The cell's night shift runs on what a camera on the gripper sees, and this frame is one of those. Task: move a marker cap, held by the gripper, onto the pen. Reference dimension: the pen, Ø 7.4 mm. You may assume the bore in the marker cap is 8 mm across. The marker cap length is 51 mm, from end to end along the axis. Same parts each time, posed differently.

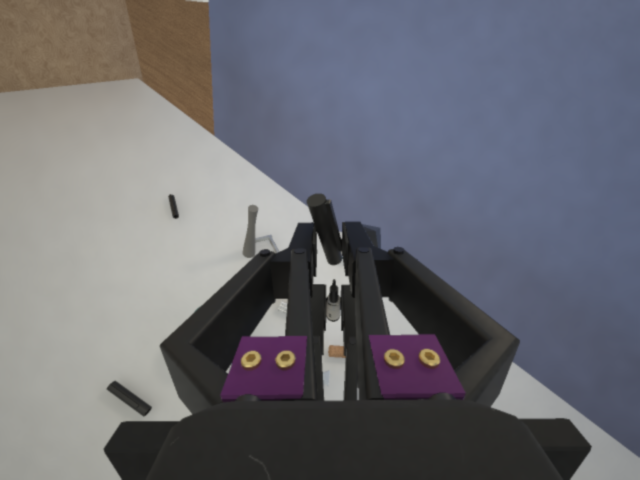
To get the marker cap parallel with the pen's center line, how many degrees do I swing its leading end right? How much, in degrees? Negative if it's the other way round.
-12
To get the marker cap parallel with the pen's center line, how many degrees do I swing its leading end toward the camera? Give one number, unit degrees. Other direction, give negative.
1

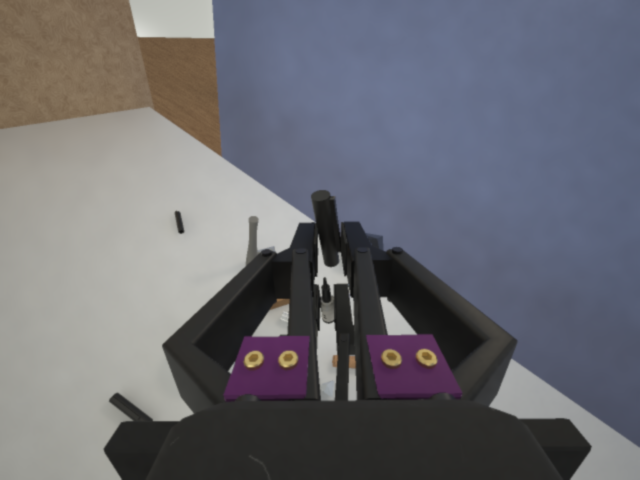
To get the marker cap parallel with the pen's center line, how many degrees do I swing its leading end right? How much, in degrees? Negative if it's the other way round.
-4
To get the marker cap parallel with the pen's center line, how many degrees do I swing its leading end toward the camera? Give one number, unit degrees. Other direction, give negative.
-2

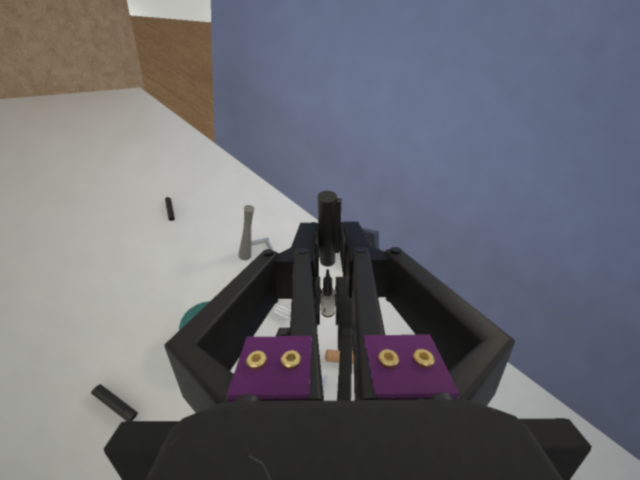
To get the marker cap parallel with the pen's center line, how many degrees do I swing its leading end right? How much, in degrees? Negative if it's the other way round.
0
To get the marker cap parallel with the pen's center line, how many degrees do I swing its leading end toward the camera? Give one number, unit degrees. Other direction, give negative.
0

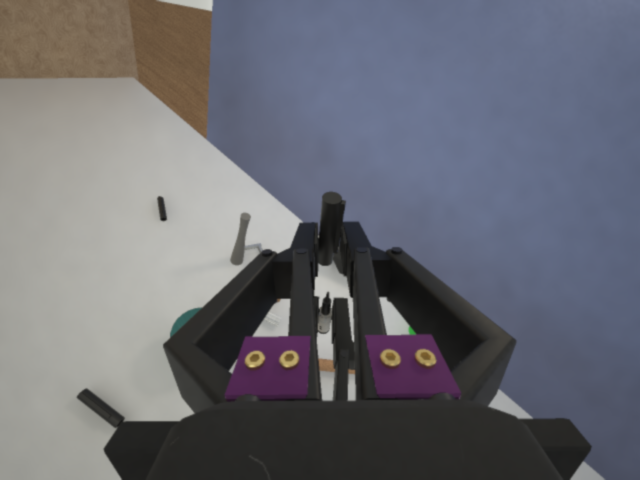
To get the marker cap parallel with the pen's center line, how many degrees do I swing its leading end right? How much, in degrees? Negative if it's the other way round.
0
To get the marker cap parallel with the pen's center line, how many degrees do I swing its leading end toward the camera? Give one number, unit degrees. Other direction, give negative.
1

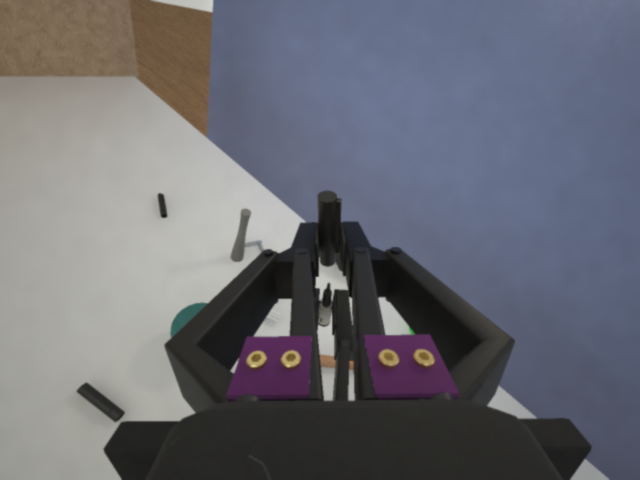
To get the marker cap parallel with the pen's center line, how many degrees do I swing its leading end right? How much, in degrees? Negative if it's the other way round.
-5

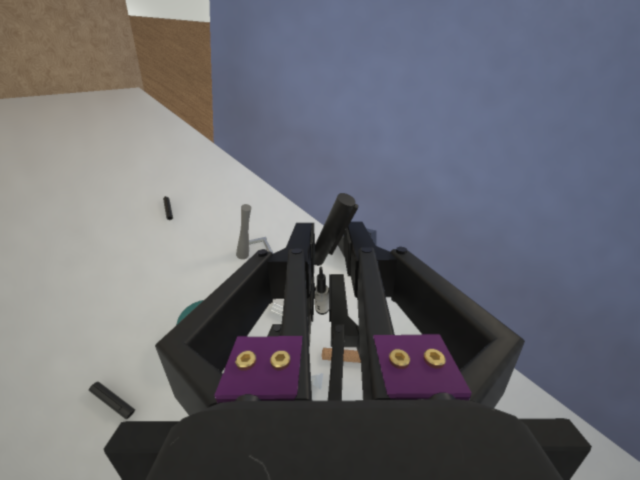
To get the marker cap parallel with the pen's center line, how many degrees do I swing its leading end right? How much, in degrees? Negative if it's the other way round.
20
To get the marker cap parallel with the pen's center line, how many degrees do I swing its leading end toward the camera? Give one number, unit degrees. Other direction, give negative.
1

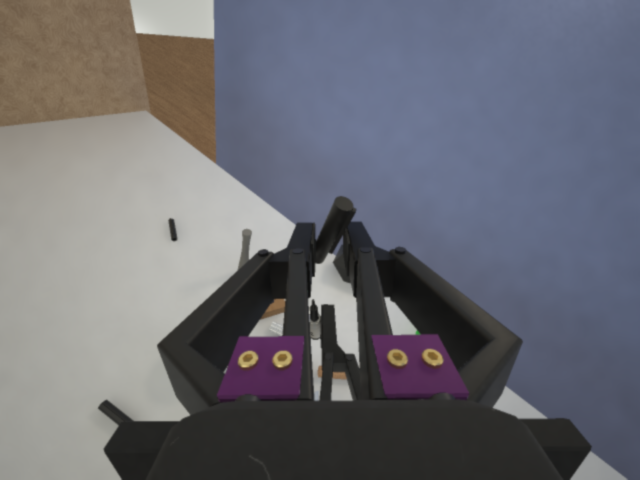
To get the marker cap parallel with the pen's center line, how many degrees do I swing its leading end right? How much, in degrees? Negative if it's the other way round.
17
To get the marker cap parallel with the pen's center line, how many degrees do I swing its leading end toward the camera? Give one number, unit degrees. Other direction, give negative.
10

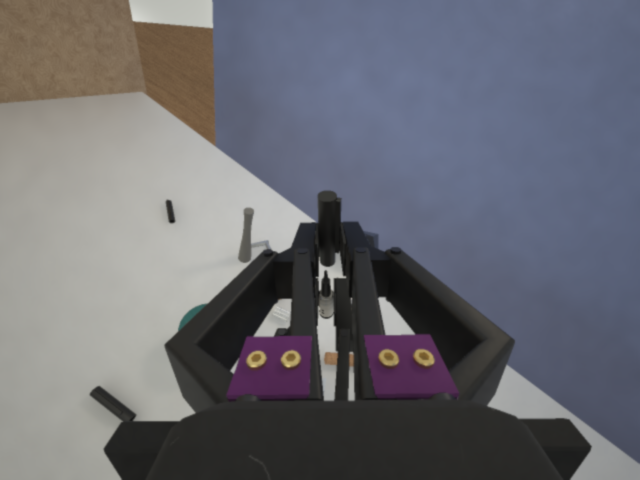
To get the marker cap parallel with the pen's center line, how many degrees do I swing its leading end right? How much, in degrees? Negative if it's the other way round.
0
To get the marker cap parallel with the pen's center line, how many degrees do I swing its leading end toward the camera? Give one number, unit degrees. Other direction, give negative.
0
